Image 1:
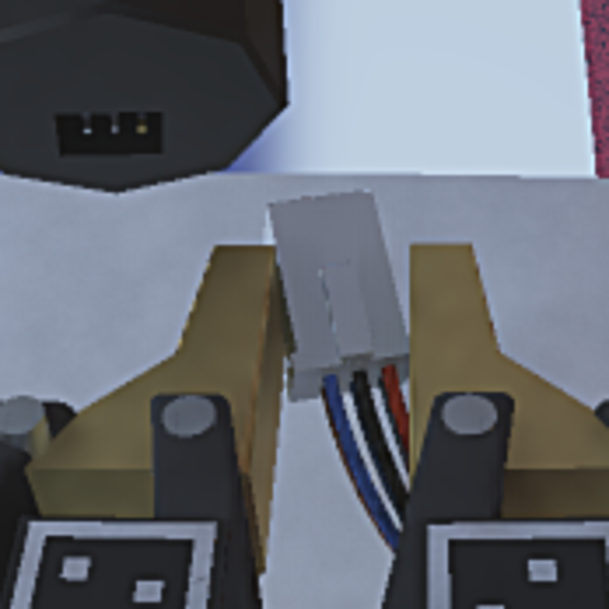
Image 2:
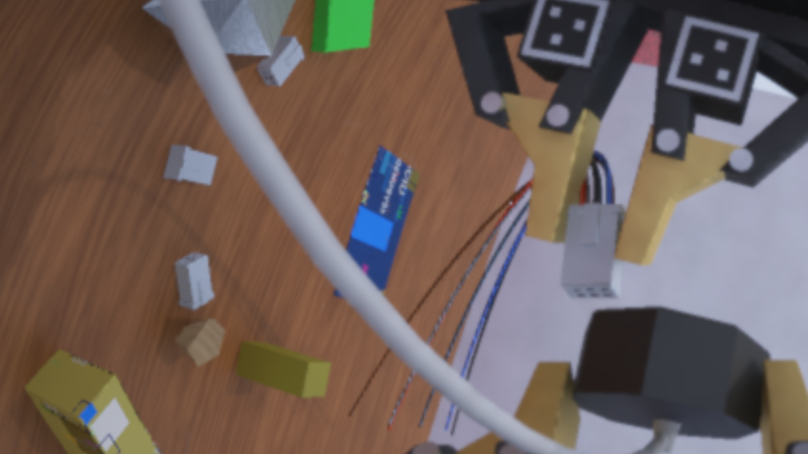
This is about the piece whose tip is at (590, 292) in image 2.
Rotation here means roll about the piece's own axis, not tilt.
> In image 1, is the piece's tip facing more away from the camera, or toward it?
Away

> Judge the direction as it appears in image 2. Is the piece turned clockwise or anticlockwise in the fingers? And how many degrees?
9.0 degrees anticlockwise
